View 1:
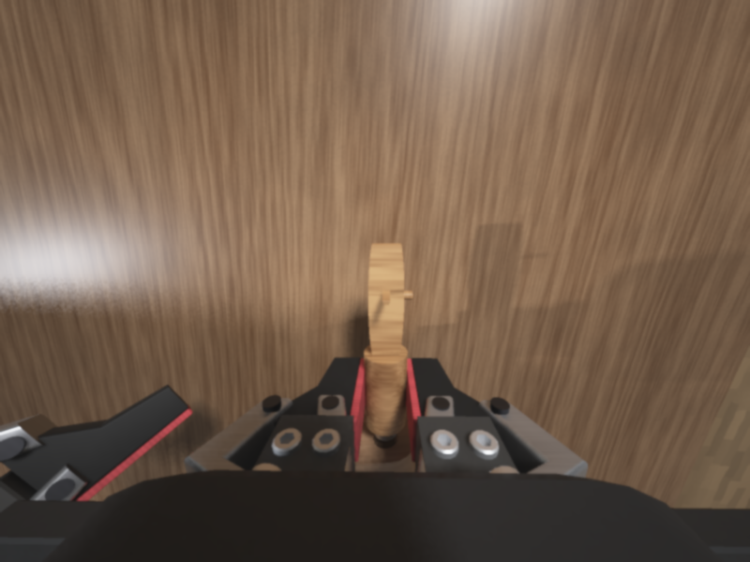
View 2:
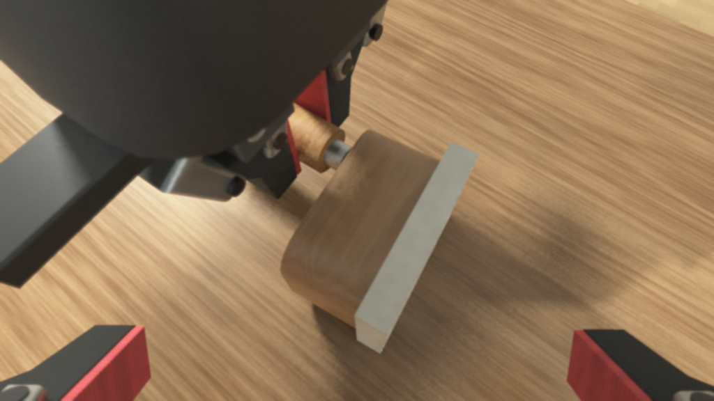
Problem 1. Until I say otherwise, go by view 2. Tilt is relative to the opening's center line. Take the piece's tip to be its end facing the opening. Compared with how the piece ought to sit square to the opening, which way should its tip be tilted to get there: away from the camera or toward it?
Away from the camera
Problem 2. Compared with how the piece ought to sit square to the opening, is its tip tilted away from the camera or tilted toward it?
Toward it
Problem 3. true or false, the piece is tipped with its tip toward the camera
true
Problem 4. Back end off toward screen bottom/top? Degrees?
Toward screen top, 4°
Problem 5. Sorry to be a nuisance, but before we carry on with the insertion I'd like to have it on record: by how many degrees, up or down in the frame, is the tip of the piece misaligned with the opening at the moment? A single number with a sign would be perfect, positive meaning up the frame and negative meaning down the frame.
-4°
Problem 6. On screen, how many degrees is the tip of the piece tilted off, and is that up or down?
4°, down
